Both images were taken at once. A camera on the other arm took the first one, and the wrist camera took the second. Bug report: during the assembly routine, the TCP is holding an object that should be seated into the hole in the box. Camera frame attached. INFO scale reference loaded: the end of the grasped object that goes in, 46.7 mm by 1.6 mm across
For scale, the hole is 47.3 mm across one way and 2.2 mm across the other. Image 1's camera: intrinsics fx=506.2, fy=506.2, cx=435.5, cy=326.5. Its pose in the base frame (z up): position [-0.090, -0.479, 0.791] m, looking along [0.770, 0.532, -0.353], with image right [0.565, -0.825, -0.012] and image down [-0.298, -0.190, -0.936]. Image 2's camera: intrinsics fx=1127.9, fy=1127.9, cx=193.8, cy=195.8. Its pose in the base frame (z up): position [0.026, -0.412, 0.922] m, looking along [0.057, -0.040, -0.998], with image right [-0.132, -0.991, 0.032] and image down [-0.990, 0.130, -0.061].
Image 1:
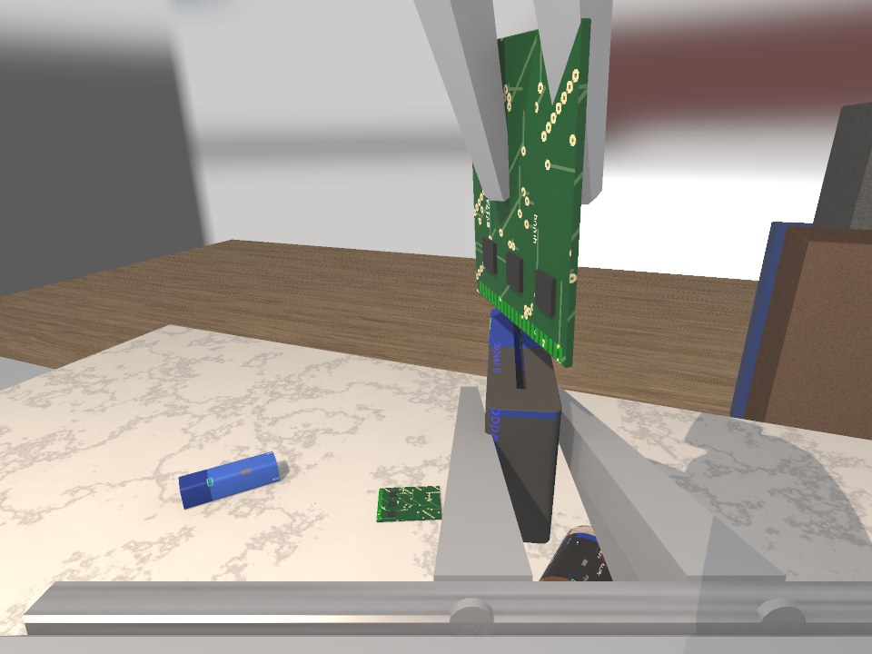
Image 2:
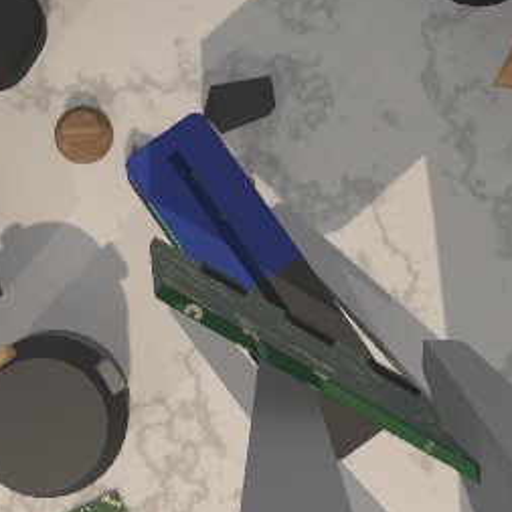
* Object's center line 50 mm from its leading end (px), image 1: (516, 97)
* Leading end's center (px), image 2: (283, 316)
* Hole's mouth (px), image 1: (518, 344)
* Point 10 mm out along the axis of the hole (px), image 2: (263, 275)
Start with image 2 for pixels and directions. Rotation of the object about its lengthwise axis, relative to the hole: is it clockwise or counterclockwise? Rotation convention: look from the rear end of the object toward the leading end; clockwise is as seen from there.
Counterclockwise
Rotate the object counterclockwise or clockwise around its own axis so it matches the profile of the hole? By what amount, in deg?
Clockwise, 25°
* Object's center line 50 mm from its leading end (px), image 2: (341, 384)
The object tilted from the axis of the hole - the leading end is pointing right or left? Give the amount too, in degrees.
0°
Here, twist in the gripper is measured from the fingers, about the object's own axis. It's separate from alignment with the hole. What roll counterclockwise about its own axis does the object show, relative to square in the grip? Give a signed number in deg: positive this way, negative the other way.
-30
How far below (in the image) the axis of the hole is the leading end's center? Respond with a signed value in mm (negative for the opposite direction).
6
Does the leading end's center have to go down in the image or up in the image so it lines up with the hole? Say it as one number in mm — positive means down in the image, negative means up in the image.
-6
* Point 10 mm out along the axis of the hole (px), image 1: (520, 308)
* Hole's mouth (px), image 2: (256, 273)
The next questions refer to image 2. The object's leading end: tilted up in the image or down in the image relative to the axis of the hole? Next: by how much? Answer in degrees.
Up, 5°
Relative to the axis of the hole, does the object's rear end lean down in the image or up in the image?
Down
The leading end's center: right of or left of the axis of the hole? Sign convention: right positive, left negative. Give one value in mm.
3
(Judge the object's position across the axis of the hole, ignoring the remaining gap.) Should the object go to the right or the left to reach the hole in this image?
The left
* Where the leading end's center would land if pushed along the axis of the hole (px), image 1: (515, 356)
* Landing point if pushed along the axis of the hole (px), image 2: (276, 312)
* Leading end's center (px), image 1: (516, 323)
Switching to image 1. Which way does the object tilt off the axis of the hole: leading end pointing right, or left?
Right
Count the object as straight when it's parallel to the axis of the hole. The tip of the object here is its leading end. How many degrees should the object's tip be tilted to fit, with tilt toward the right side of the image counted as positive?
-3°
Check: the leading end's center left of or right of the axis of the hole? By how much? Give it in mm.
Left, 1 mm
